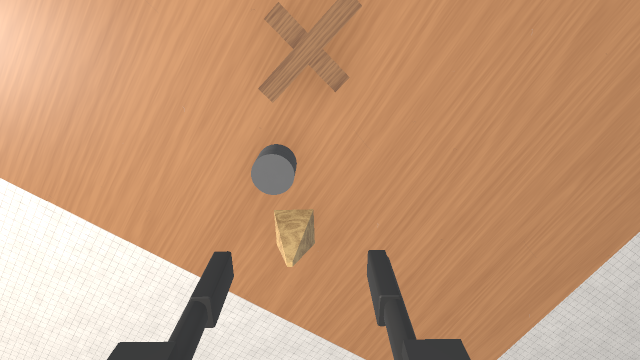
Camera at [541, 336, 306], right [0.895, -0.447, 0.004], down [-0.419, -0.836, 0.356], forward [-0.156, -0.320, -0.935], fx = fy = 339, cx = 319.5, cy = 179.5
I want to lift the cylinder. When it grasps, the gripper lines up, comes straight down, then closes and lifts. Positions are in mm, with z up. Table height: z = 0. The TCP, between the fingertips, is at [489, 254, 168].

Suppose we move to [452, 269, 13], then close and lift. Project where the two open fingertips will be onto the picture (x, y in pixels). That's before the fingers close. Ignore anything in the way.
[229, 168] and [300, 167]

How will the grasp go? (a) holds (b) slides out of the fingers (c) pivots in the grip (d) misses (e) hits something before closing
a
